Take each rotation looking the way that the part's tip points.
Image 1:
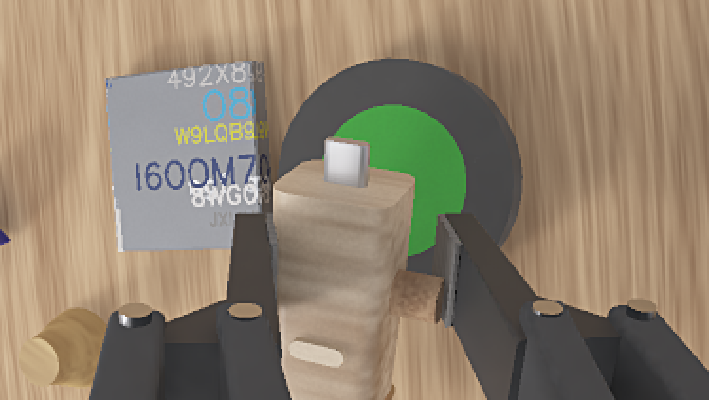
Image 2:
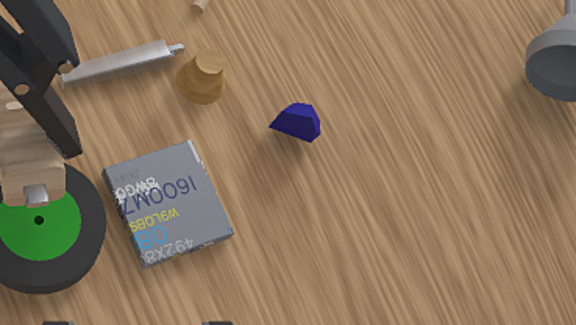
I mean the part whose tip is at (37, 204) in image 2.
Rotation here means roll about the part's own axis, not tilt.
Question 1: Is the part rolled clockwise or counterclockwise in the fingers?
Counterclockwise
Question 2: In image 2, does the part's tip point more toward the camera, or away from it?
Toward
